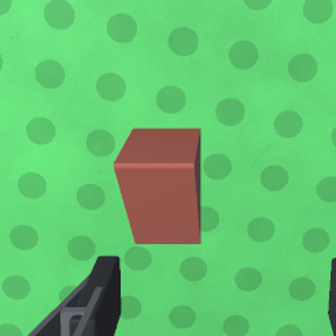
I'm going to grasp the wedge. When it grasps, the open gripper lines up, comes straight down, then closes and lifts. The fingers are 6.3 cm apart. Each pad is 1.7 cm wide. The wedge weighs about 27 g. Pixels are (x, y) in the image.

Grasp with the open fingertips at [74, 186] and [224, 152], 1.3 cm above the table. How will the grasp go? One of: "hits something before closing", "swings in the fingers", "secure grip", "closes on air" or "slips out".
secure grip
